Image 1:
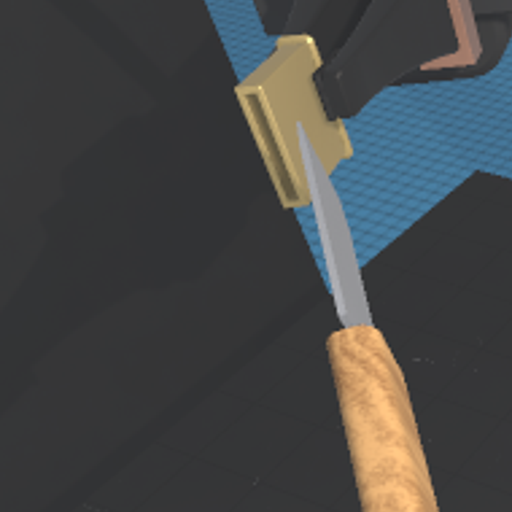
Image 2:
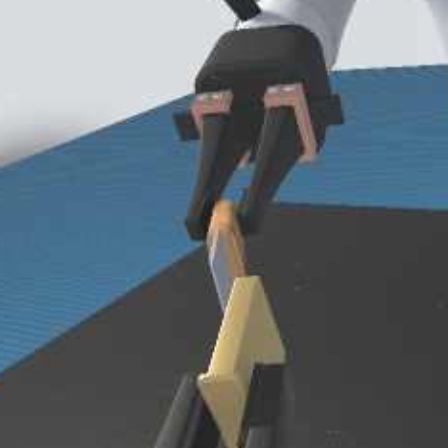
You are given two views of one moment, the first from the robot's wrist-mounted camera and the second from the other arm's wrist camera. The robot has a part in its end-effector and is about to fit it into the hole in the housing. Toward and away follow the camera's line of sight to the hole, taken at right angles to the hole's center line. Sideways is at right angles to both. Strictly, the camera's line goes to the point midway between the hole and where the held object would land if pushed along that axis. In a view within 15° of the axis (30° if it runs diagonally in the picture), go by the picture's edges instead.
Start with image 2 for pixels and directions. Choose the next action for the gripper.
Swing the part's tail end 4° to the right and 26° toward the viewer, pivoting on its tip. Move the part 10.3 mm to the right and 6.3 mm toward the viewer. Then push it straight in.
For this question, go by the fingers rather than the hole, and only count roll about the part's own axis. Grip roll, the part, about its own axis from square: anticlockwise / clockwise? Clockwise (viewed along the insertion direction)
clockwise
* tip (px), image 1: (319, 163)
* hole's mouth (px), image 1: (272, 149)
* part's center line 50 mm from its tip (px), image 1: (361, 339)
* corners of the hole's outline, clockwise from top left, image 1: (244, 95), (255, 94), (298, 200), (287, 201)
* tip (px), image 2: (221, 302)
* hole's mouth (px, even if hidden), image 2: (261, 316)
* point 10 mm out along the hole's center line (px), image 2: (267, 291)
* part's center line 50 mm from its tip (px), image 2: (225, 262)
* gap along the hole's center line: 8.9 mm
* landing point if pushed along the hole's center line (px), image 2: (215, 324)
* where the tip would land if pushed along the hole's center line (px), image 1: (330, 148)
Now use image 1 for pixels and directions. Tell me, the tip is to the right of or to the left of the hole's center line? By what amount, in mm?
right, 12.1 mm
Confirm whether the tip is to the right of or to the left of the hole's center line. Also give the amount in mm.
right, 12.1 mm
